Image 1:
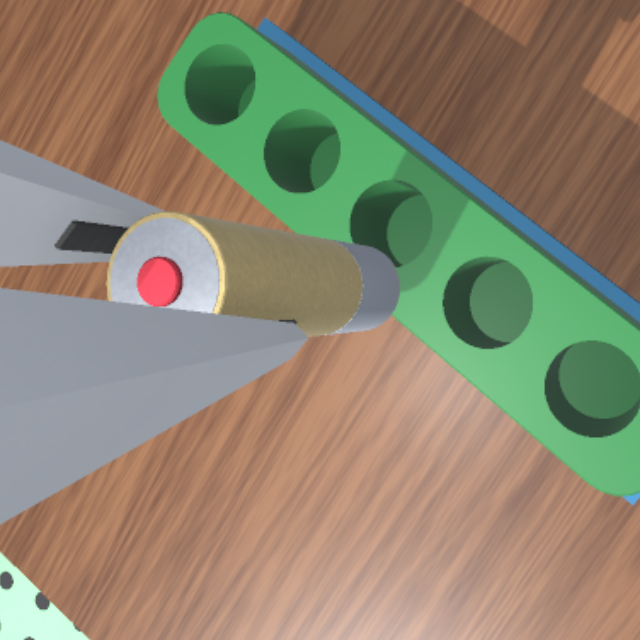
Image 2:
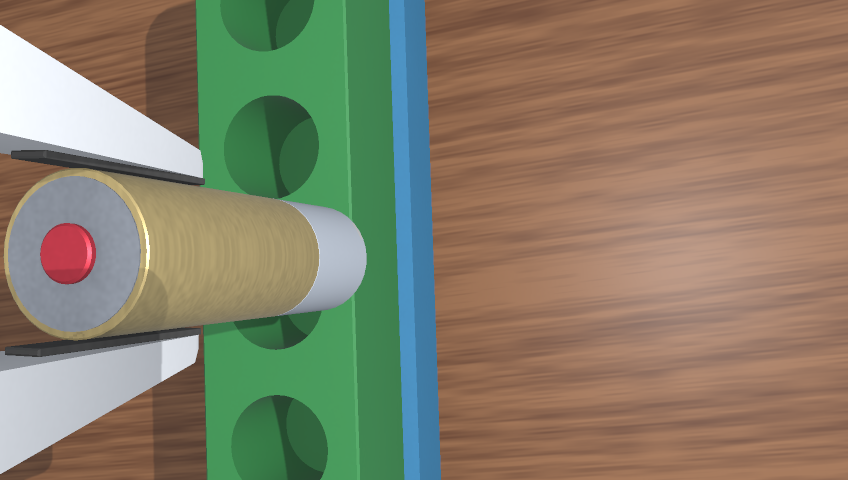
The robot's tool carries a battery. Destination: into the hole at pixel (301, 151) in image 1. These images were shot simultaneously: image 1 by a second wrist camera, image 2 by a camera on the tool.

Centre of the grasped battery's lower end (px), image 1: (360, 288)
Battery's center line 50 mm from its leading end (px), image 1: (229, 283)
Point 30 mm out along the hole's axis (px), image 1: (230, 121)
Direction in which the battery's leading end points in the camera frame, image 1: [0.29, 0.03, 0.96]
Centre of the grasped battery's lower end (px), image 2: (318, 258)
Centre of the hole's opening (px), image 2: (278, 448)
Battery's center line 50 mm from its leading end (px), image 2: (154, 255)
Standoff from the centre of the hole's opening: 9.7 mm
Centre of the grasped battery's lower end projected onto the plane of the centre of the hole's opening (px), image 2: (339, 259)
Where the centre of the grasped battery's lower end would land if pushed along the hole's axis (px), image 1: (377, 288)
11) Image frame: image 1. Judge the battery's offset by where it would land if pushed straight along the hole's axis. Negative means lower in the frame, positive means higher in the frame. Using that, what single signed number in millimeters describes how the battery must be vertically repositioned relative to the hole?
+26.6 mm
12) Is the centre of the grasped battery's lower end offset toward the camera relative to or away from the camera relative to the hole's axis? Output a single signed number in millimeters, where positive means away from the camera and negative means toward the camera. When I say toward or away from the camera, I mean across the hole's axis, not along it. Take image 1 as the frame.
-26.9
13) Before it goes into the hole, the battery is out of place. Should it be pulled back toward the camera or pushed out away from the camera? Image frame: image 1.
Pushed out
